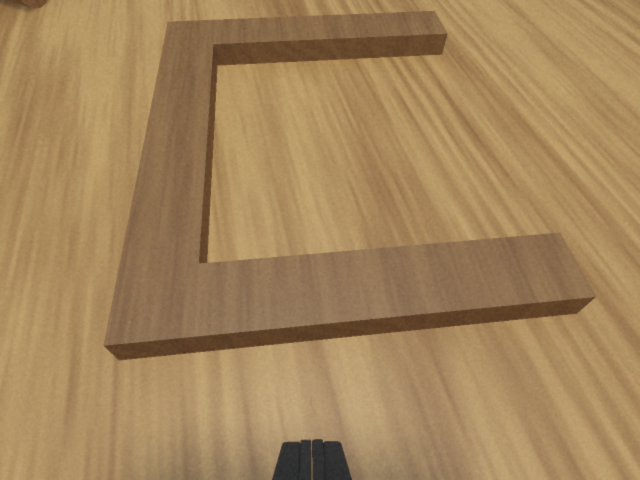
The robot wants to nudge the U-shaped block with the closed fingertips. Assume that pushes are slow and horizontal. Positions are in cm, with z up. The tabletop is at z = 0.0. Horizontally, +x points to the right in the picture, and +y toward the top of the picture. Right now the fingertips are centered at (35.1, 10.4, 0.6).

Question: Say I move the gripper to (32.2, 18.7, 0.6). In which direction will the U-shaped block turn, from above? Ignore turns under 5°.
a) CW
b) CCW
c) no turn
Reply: a

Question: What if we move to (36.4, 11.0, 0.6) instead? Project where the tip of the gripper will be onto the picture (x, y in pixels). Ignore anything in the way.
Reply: (367, 424)
